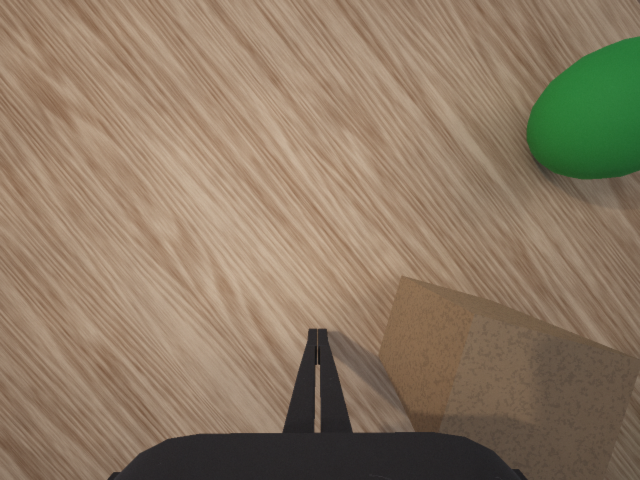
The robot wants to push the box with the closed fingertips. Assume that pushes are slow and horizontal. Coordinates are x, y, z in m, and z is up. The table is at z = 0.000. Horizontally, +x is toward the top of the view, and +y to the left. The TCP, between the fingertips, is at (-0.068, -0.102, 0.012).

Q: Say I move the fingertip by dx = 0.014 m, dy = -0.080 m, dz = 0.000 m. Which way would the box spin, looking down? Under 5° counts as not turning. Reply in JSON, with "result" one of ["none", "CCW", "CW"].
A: {"result": "CW"}
